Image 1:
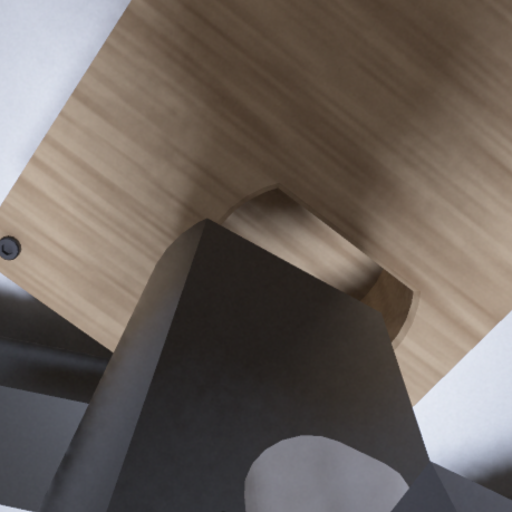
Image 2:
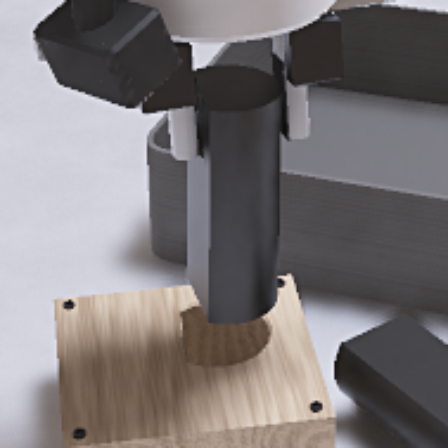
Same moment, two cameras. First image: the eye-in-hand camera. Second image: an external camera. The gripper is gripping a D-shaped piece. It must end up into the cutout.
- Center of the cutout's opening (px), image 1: (305, 289)
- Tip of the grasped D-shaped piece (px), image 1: (260, 320)
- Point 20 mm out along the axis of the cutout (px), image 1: (311, 334)
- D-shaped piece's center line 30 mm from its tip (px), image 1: (253, 433)
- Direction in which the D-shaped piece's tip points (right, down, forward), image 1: [0.11, -0.37, 0.92]
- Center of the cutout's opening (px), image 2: (216, 331)
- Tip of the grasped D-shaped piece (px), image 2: (226, 294)
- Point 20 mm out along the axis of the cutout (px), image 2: (214, 283)
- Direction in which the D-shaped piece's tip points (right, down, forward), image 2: [-0.01, 0.96, 0.28]
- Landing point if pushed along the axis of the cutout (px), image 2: (227, 343)
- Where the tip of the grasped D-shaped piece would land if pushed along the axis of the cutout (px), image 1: (262, 277)

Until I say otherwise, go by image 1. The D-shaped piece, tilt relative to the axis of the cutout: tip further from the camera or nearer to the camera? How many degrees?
Nearer, 2°

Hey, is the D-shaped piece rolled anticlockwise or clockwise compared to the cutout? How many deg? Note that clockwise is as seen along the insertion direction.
Anticlockwise, 8°

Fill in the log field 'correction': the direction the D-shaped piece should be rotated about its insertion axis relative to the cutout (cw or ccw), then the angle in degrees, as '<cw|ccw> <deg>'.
cw 8

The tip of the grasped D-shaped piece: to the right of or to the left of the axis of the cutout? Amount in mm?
Left, 7.6 mm

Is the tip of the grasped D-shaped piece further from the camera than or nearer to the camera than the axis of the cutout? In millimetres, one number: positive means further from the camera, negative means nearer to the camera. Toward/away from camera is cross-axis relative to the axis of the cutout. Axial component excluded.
-2.6
